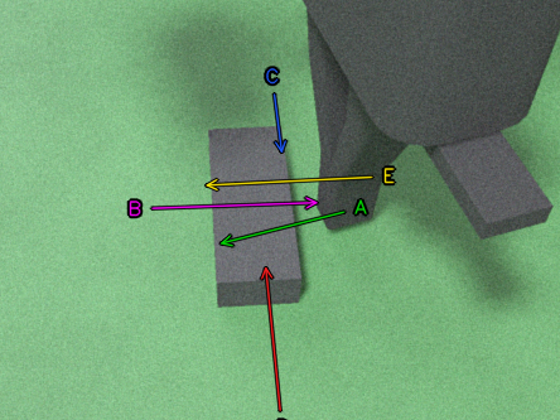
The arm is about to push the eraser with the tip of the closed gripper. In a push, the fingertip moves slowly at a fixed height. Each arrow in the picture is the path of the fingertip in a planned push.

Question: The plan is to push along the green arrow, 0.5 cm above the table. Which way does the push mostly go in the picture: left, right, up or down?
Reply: left

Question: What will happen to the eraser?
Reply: It slides, and turns clockwise by about 35° (seen from above).
